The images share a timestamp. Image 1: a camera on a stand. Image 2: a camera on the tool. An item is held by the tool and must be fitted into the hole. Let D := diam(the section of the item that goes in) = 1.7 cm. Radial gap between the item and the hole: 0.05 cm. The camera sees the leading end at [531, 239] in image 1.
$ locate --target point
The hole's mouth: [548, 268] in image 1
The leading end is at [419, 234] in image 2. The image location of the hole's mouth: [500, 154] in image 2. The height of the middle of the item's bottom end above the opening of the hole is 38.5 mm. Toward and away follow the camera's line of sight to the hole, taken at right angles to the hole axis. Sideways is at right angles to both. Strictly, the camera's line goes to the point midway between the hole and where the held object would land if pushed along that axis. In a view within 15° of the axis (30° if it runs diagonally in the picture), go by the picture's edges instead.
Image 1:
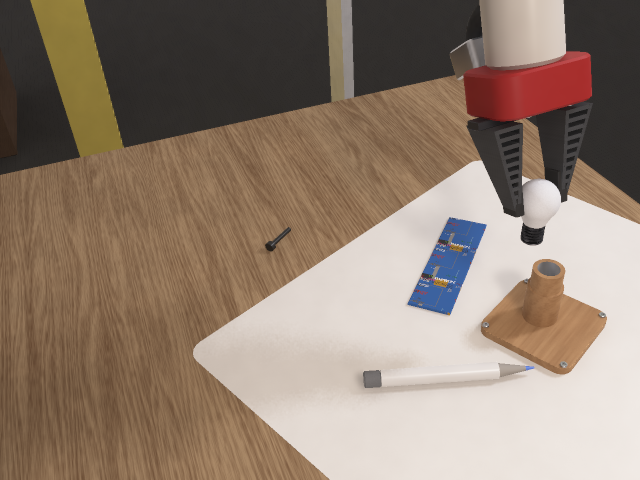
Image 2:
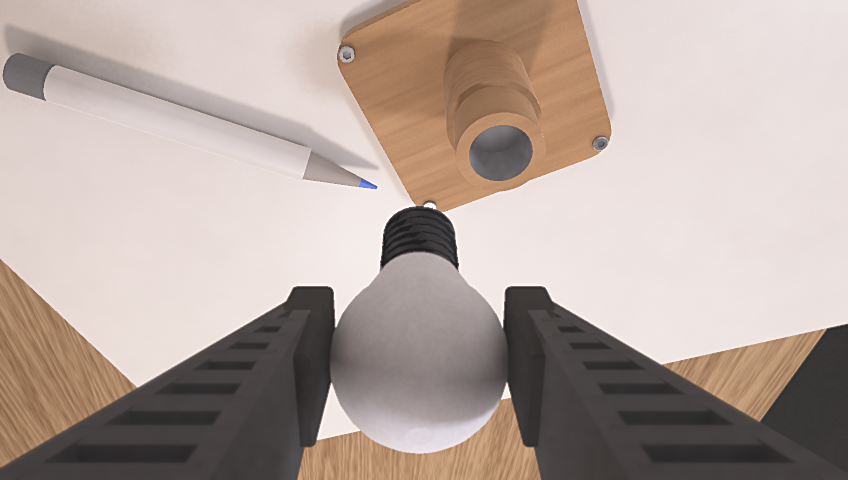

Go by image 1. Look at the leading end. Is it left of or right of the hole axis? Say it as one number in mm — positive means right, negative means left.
-17.0
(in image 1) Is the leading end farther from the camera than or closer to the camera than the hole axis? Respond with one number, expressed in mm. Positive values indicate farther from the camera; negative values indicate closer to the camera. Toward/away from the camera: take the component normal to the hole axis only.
-15.6
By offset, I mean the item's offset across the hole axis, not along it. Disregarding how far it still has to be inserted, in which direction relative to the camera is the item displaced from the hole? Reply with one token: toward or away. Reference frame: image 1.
toward
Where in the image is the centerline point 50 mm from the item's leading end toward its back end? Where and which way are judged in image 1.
[540, 184]
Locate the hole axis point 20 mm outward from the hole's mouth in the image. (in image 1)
[552, 249]
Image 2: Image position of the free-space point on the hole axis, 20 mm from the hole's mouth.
[509, 192]
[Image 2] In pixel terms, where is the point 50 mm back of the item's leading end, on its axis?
[419, 424]
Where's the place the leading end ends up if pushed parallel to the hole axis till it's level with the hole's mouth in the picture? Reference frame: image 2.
[419, 151]
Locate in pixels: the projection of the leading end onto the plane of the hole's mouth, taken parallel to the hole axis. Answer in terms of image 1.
[524, 277]
